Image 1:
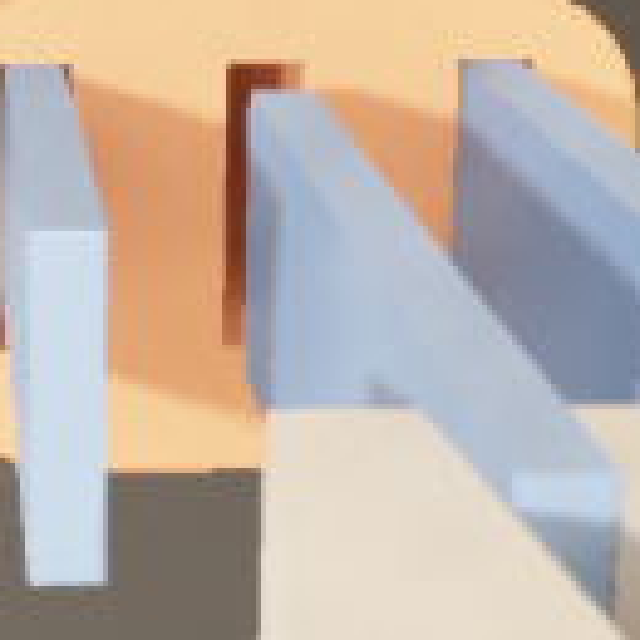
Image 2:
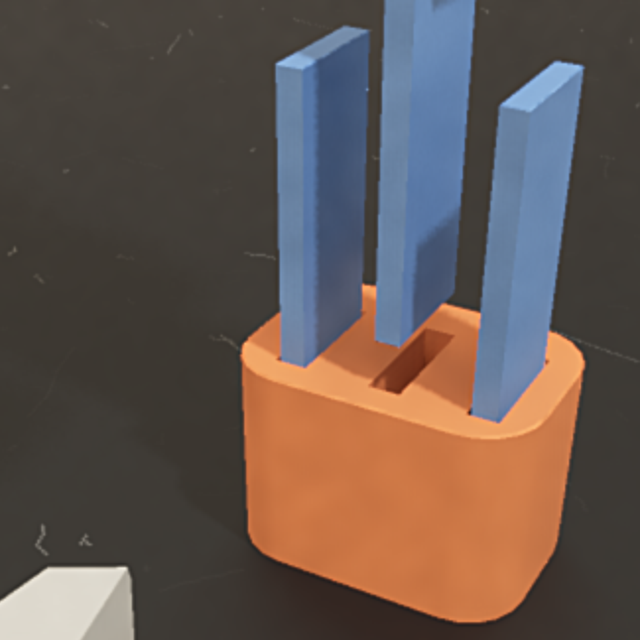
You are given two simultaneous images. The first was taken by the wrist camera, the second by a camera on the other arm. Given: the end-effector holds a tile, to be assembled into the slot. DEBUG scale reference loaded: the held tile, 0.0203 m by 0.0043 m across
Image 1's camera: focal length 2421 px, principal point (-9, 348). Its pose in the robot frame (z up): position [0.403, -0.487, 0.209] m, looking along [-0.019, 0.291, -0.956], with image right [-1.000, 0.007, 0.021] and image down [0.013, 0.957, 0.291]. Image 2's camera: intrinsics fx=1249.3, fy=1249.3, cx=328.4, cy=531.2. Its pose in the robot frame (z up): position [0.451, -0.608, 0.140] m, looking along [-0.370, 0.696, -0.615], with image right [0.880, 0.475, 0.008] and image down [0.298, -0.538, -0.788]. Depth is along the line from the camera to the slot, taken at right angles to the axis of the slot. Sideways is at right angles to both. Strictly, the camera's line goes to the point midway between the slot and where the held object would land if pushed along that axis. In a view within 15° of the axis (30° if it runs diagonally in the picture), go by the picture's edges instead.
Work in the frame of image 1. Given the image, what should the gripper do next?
It's lined up and straight, so push it straight in.
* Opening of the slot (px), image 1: (262, 206)
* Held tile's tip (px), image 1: (276, 233)
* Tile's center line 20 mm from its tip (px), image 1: (320, 311)
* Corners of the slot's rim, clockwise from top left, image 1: (227, 61), (304, 60), (295, 347), (221, 348)
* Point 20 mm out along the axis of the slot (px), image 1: (301, 278)
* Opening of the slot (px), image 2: (413, 360)
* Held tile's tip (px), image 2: (415, 316)
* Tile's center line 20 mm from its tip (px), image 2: (421, 196)
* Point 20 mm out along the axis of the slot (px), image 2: (419, 245)
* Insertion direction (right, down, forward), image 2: [-0.01, 0.79, 0.62]
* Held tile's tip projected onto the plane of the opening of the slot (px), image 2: (413, 360)
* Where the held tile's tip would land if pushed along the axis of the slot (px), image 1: (262, 207)
